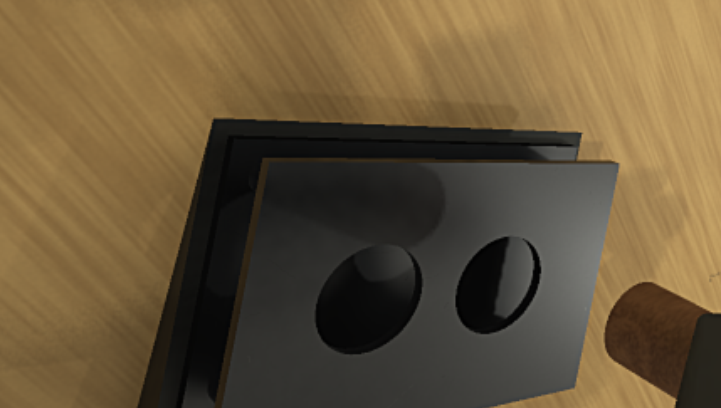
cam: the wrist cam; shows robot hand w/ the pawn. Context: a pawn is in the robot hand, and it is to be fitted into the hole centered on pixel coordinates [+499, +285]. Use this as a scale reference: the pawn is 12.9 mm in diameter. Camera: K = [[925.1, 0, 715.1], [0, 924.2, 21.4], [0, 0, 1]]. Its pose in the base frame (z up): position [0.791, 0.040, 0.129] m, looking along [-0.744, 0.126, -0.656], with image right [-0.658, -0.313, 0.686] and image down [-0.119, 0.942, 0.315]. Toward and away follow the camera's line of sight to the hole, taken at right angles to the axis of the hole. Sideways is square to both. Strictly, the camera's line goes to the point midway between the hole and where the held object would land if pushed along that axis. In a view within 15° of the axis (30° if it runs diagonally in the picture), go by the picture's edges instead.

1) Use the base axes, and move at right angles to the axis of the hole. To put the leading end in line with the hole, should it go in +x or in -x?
+x
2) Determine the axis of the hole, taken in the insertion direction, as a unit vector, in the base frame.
[0.00, 0.16, -0.99]
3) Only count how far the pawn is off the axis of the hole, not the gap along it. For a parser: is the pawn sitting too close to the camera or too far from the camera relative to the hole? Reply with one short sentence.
It is too far from the camera.
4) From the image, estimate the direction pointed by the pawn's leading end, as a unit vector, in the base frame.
[0.00, 0.16, -0.99]
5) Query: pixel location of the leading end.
(634, 321)
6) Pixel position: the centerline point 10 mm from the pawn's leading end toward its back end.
(679, 346)
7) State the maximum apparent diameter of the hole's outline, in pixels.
106 px
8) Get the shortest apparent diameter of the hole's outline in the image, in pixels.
74 px
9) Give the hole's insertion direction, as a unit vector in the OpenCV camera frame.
[-0.73, -0.16, 0.67]
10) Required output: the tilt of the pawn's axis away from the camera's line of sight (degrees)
49.8°
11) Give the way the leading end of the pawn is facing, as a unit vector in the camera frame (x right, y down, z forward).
[-0.73, -0.16, 0.67]
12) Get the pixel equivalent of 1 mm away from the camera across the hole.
4.5
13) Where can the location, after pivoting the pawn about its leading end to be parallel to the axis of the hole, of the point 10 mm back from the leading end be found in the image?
(679, 346)
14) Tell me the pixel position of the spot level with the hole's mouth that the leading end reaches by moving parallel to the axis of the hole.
(543, 270)
